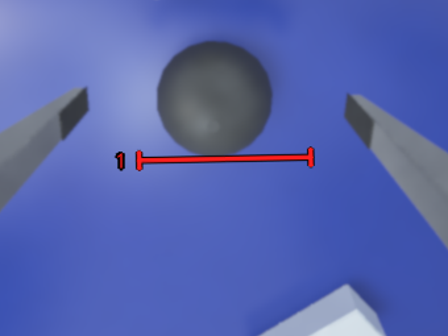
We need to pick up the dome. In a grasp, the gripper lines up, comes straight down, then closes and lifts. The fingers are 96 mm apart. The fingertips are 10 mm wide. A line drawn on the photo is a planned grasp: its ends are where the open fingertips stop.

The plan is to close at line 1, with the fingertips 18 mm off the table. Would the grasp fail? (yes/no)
yes
